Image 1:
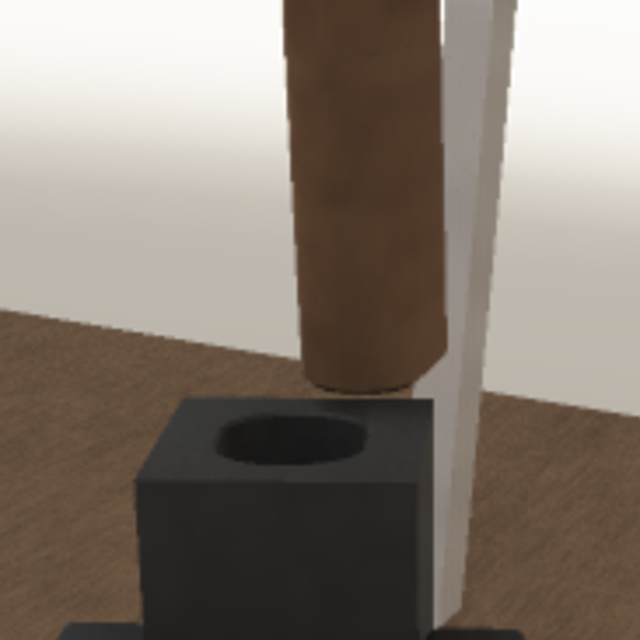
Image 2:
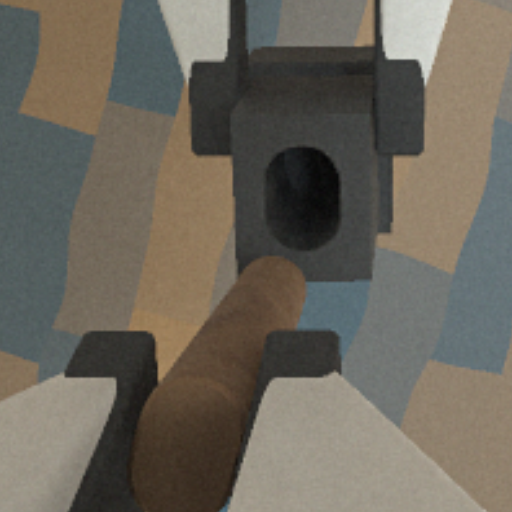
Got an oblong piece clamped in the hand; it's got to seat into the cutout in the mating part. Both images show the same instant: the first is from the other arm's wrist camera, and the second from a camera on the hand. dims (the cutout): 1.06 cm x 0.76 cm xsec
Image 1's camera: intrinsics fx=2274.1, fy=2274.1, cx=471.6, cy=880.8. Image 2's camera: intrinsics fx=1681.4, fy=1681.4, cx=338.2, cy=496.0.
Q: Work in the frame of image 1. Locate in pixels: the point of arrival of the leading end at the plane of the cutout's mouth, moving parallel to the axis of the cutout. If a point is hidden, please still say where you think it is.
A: [375, 390]
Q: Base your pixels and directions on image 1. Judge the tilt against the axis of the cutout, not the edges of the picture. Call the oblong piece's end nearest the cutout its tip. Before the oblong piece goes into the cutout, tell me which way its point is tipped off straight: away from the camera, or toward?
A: Away
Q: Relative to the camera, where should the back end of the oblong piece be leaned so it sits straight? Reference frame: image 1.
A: Away from the camera
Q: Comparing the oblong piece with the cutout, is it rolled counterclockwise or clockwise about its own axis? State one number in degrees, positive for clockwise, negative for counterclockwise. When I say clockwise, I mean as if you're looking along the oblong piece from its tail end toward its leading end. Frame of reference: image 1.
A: 18
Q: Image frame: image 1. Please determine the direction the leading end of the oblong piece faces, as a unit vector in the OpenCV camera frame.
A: [0.01, 0.84, 0.54]
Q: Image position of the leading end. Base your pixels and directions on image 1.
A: [375, 366]
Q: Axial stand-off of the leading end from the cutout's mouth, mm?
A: 1.3 mm
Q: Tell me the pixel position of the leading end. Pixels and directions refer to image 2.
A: [268, 303]
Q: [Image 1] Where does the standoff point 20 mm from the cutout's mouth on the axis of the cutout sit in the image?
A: [279, 24]
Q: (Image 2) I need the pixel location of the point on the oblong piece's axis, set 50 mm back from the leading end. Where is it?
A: [215, 400]
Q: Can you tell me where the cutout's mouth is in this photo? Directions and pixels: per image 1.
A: [292, 437]
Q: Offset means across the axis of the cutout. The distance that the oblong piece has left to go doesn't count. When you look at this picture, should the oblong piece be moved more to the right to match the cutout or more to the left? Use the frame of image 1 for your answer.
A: left
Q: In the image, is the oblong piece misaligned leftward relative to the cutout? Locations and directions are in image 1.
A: No
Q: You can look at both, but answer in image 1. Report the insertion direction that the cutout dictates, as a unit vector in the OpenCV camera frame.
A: [0.00, 0.90, 0.43]
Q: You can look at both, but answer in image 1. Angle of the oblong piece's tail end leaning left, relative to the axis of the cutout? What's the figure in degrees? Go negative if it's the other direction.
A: 1
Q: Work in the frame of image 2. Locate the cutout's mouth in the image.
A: [302, 199]
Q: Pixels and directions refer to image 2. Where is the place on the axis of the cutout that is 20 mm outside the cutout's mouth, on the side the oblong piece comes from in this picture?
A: [286, 245]
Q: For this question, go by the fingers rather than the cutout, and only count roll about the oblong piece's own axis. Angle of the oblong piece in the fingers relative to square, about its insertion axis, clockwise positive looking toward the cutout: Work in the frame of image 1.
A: +18°
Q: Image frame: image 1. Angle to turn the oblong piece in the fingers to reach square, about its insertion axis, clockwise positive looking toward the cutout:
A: -18°
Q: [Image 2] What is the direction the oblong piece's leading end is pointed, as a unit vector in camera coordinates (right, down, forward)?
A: [0.04, -0.25, 0.97]
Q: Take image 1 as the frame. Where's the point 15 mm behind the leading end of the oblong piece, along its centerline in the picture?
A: [364, 87]
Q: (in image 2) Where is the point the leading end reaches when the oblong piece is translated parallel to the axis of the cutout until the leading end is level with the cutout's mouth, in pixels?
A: [269, 300]
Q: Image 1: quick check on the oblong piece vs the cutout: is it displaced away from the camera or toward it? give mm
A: away from the camera, 9.9 mm
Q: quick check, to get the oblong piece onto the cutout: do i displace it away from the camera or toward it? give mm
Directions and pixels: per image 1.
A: toward the camera, 9.9 mm
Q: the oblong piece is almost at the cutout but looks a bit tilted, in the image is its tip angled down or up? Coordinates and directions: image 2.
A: its tip is angled down.
